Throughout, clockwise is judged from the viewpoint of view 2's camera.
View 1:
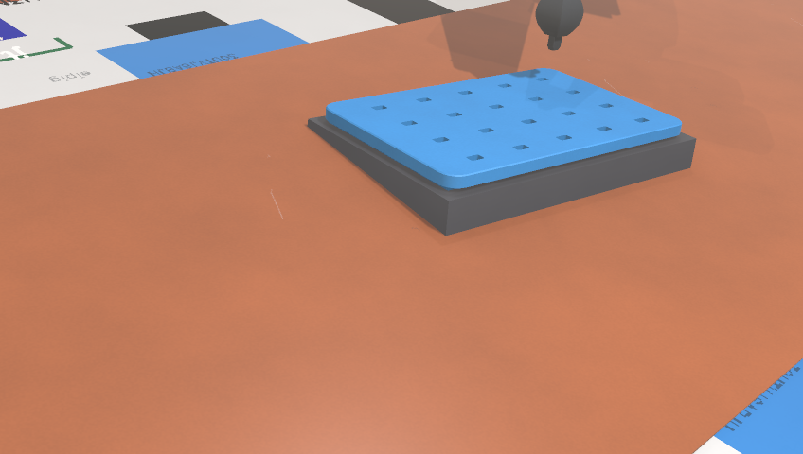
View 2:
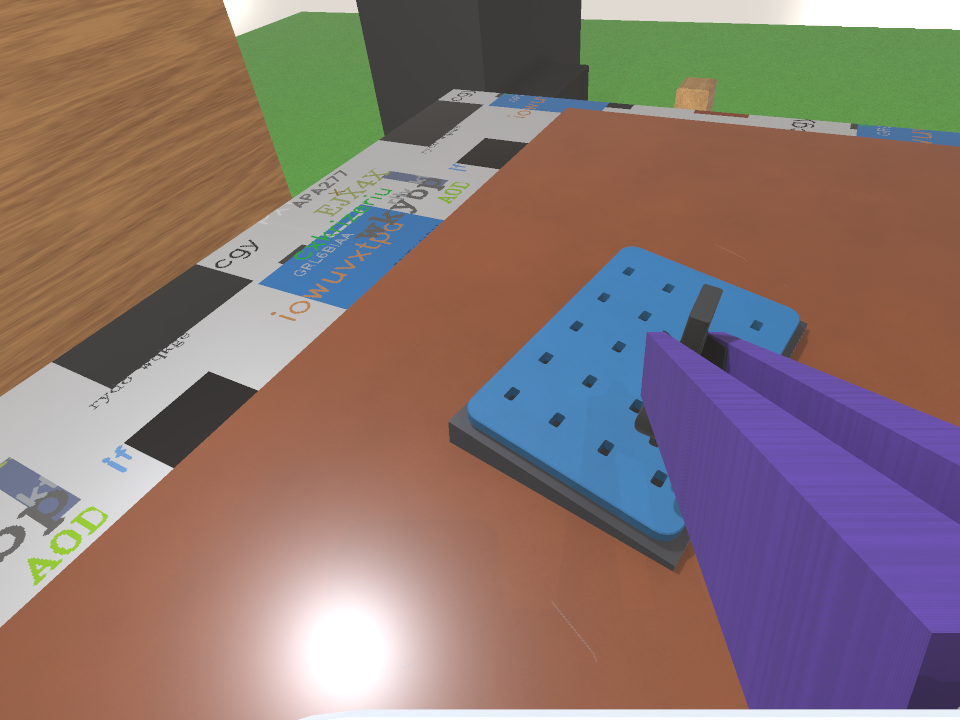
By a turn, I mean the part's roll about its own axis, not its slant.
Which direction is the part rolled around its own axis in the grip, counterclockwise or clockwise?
clockwise

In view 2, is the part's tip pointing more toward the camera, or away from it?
away
